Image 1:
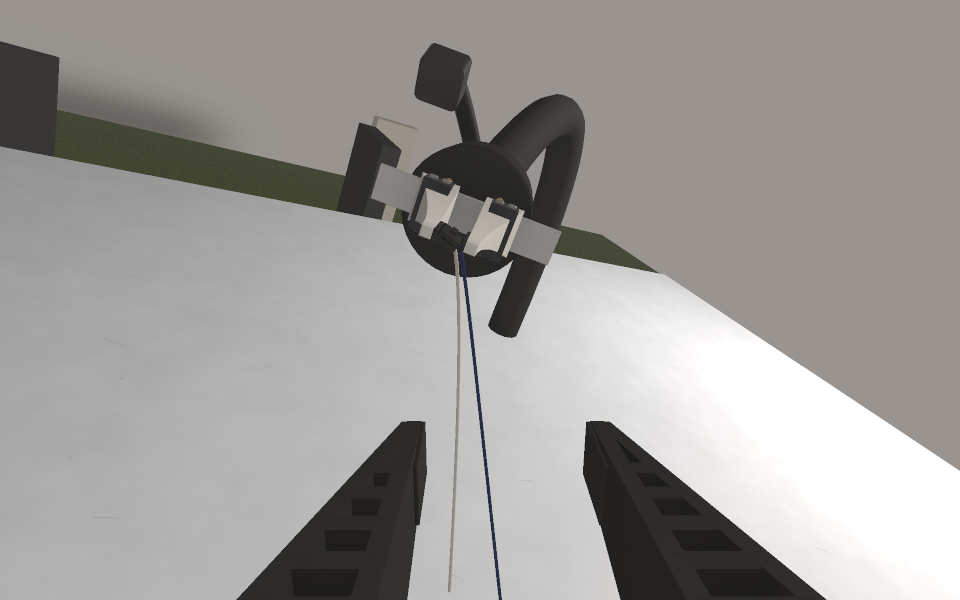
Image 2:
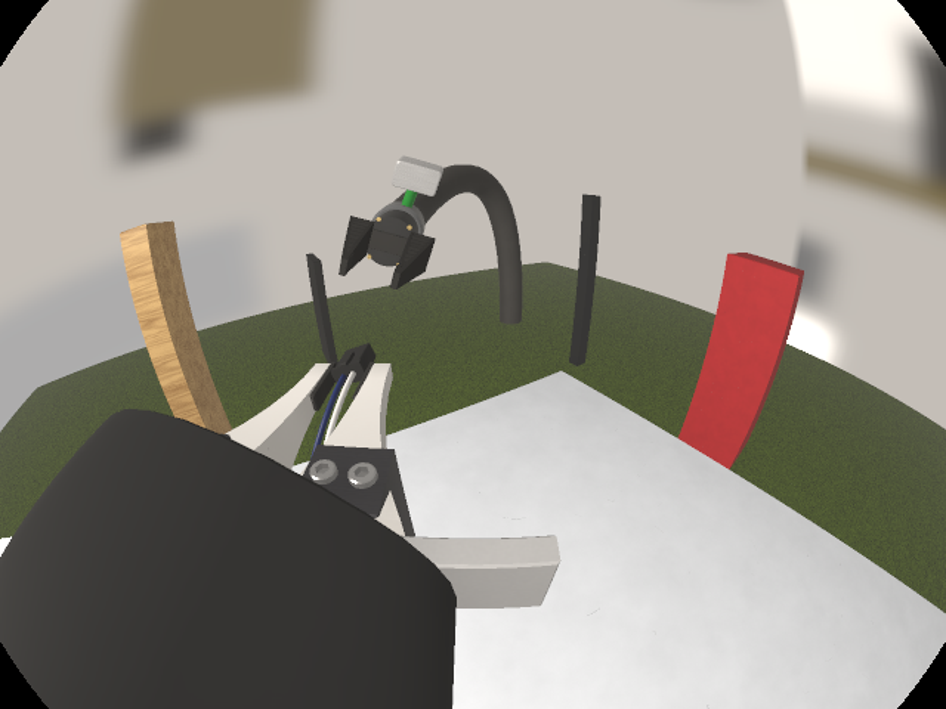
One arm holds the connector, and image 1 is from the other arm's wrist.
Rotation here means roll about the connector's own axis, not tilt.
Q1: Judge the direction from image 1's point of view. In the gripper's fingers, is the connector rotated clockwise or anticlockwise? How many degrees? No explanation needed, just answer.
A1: Clockwise, 17.7°
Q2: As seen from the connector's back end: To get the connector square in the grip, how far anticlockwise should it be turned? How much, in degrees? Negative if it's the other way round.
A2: -17.7
